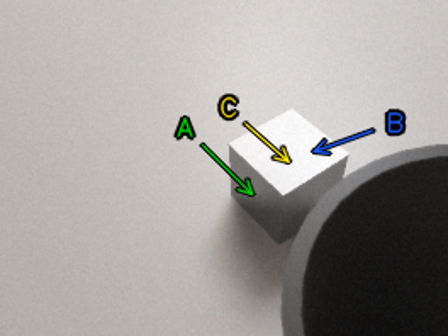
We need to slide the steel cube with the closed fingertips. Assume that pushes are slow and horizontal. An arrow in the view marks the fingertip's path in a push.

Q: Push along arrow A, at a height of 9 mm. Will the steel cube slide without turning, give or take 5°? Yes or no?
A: No
